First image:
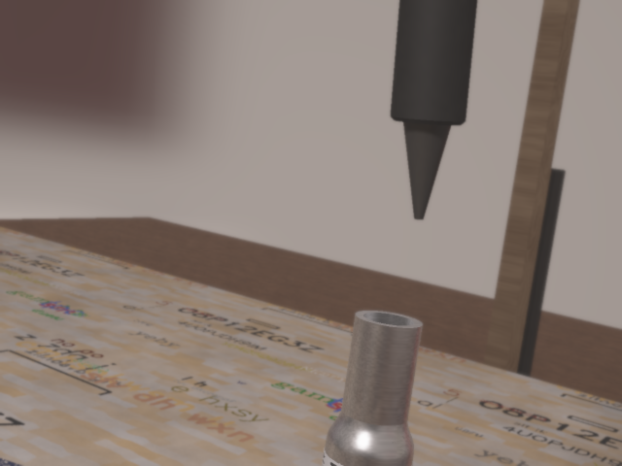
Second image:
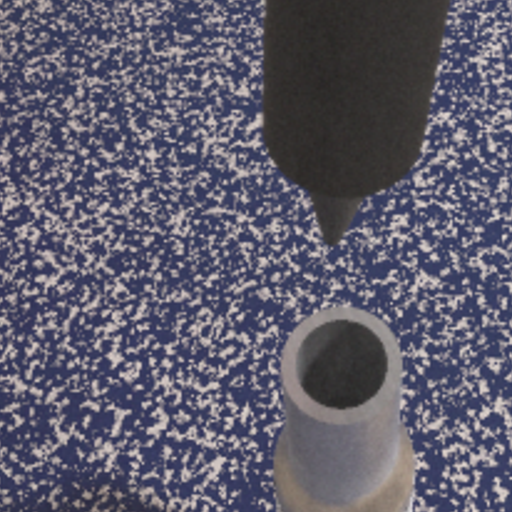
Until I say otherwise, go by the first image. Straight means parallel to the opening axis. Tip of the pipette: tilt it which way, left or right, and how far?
3.5° to the left

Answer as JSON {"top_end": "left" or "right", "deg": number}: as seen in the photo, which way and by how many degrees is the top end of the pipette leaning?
{"top_end": "left", "deg": 3.5}

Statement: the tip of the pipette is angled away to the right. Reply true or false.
true

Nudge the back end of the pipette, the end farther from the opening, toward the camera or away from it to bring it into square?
Away from it

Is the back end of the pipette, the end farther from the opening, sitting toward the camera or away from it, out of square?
Toward the camera

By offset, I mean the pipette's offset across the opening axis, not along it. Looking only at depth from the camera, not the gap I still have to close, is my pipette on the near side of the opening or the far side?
It's on the far side.

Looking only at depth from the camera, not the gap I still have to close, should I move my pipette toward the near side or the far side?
Toward the near side.

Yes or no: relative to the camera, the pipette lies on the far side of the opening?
Yes

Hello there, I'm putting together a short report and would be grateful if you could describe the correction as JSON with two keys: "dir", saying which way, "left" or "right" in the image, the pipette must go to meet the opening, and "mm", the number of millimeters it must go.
{"dir": "left", "mm": 3.6}

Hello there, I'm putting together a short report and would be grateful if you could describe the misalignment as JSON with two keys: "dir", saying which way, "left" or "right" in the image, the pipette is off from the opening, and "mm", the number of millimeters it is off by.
{"dir": "right", "mm": 3.6}

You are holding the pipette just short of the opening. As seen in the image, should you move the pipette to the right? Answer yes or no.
No
